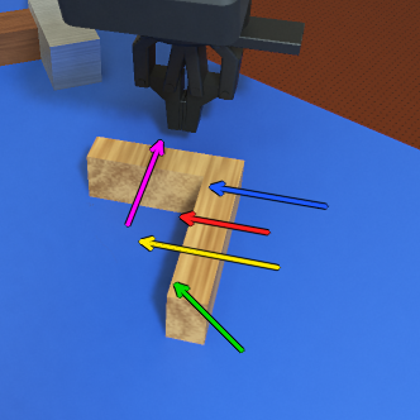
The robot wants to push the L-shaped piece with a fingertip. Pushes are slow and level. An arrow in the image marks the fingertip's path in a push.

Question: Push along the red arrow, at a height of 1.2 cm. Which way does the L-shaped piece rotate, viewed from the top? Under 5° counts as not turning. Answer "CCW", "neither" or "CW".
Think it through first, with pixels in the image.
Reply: The push goes from (267, 232) to (182, 216).
In the image, it goes mostly left.
The center of mass is at (183, 215).
The push's line passes through the center of mass.
Pushing left, through the center of mass, slides it with almost no turn.
Answer: neither
